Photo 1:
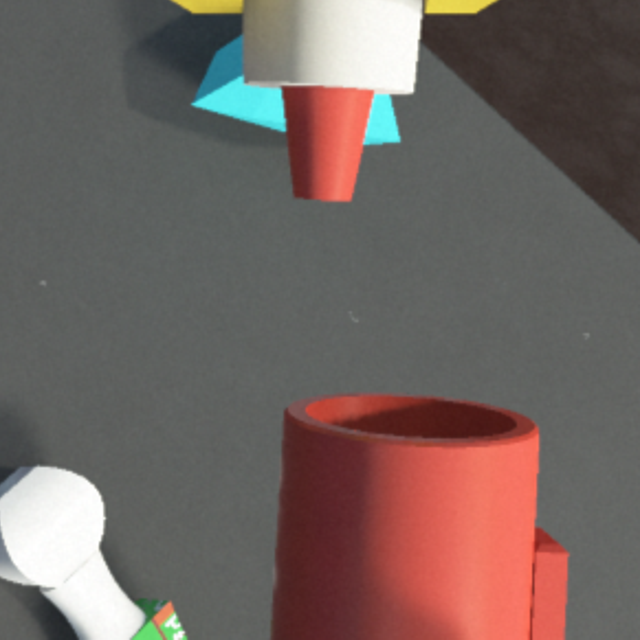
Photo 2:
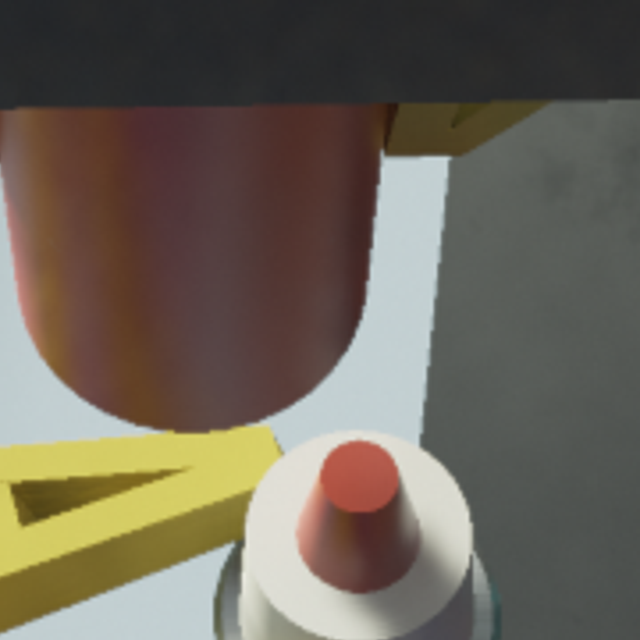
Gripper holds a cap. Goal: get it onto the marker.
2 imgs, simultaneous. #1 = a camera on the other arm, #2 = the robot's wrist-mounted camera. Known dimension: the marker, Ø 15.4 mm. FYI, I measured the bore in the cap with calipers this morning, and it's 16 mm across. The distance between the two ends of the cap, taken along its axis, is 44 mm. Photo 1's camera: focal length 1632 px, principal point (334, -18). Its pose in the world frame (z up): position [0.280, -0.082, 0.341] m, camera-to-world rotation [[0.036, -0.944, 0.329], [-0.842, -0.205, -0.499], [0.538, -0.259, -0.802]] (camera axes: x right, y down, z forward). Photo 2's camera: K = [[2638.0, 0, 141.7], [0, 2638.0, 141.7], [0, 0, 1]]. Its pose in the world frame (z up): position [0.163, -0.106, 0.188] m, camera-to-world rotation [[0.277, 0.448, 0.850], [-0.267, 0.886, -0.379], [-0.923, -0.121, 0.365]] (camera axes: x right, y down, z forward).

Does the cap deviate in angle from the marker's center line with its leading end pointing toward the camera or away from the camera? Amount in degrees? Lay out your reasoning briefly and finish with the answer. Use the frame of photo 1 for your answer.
Leading end at (411, 415)
10 mm back along its center line: (403, 550)
If it were straight, that would be at (405, 552)
The difference has a component of 1.2 px away from the camera
At about 3.14 px/mm, that's 1.2 / 3.14 = 0.4 mm
Its rear end leans asin(0.4 / 10) = 2° that way, so its leading end points toward the camera
Answer: toward, 2 deg
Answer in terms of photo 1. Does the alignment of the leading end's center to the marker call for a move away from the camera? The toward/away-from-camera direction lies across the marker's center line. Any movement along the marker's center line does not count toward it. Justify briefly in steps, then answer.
Photo 1: leading end at (411, 415), marker at (322, 199)
Photo 2: leading end at (192, 275), marker at (359, 476)
Let g be the gap along the axis, d the offset away from photo 1's camera, and s the offset to the right in photo 1
s ≈ 7.7 mm
In photo 1 it looks 15.9 mm out along the axis: 1.0 g - 0.02 d = 15.9
In photo 2 it looks -9.4 mm across the axis (right is positive): 0.94 d - 0.35 s = -9.4
Solving: g = 15.8 mm, d = -7.1 mm
Answer: yes
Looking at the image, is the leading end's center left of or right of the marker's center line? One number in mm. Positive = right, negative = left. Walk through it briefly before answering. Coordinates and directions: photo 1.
Leading end at (411, 415), marker at (322, 199)
Gap along the axis ≈ 15.7 mm
Pushed straight on, it lands at (420, 206)
Its miss has a component of 98.6 px right
Scale that way ≈ 12.72 px/mm
Offset = 98.6 / 12.72 = 7.8 mm
Answer: +7.8
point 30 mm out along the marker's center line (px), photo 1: (302, 581)
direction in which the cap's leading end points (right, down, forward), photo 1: [0.06, -1.00, 0.07]
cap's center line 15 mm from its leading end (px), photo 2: (190, 135)
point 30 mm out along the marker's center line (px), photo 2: (364, 232)
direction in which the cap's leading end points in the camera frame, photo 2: [0.02, 0.51, 0.86]
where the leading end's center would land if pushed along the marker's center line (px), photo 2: (204, 396)
